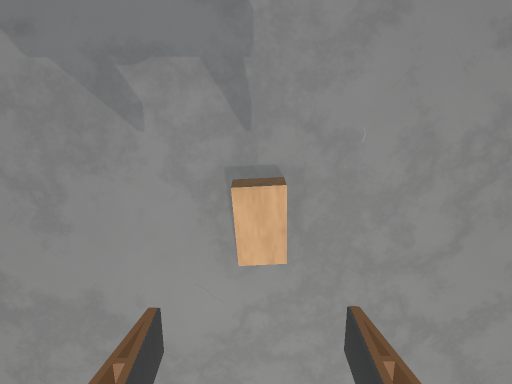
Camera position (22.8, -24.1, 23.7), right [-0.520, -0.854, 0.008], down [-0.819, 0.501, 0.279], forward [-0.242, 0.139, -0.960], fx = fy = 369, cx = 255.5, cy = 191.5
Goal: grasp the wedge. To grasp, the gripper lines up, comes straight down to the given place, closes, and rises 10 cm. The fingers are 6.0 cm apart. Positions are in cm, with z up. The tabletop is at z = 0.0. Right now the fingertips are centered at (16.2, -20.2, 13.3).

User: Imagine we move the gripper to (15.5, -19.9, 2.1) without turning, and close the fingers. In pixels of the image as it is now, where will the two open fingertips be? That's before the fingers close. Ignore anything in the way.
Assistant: (209, 226) and (304, 225)

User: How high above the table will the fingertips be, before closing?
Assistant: 2.1 cm

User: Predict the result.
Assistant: The fingers miss it, and close on air.

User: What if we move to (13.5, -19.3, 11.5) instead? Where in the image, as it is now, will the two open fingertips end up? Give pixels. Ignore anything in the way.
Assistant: (196, 359) and (347, 358)

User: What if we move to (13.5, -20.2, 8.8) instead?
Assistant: (220, 310) and (349, 310)
